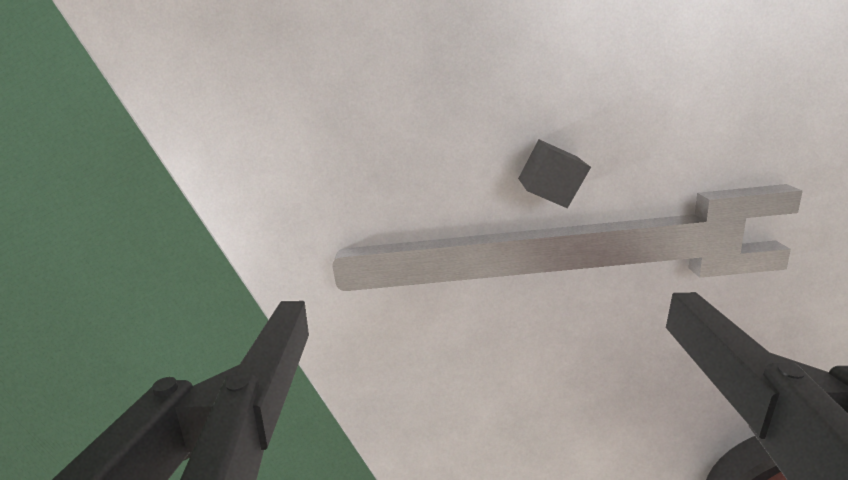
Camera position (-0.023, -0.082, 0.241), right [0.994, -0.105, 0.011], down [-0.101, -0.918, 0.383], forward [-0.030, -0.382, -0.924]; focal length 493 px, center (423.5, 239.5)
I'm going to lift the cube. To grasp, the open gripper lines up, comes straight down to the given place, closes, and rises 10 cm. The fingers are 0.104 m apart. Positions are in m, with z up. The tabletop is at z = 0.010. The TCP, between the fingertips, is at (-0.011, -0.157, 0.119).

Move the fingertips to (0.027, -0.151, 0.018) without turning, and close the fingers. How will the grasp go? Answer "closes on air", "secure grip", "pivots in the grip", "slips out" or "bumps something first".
secure grip

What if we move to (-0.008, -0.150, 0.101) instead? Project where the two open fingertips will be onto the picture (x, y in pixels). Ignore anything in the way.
(321, 268) and (652, 261)

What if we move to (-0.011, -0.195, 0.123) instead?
(328, 431) and (664, 423)
